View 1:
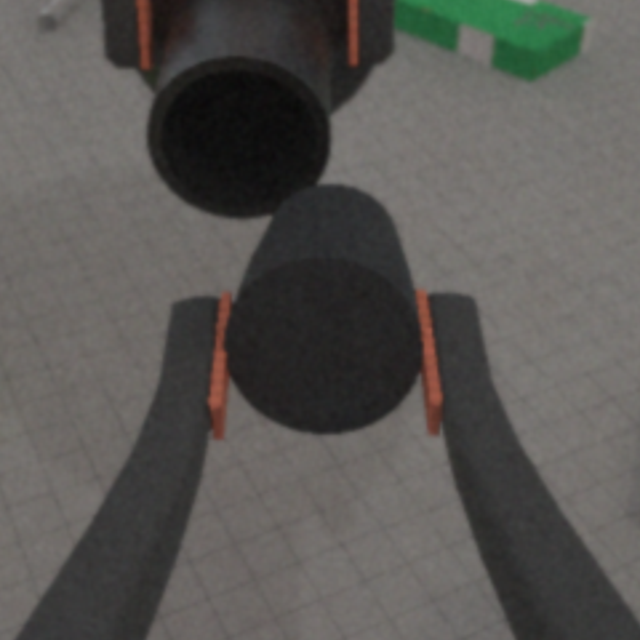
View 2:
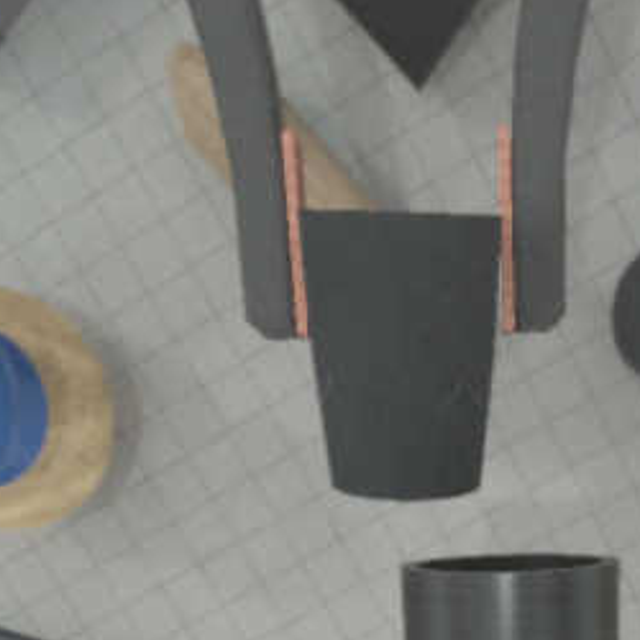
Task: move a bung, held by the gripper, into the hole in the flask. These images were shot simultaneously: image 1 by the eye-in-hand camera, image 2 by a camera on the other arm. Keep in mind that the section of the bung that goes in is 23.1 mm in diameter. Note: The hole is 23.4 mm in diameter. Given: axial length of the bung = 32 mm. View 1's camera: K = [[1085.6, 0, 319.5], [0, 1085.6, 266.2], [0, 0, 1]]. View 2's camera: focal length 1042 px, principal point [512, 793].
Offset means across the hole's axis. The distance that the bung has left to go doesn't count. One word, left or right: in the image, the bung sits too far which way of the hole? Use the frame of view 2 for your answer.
left
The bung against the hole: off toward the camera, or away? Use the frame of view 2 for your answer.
away
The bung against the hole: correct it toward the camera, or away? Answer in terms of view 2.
toward the camera
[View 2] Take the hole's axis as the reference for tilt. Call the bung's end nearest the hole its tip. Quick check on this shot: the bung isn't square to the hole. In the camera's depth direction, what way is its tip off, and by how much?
Away from the camera, 11°
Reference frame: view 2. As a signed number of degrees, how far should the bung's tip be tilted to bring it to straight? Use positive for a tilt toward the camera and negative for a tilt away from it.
+11°
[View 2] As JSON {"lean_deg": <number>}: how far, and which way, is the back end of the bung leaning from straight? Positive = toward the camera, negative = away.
{"lean_deg": 11}
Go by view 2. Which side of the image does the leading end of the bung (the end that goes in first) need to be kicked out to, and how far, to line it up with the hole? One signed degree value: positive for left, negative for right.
-2°
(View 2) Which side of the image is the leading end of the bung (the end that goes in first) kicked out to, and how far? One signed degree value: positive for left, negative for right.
2°
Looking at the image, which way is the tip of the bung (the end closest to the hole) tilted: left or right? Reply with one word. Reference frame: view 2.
left
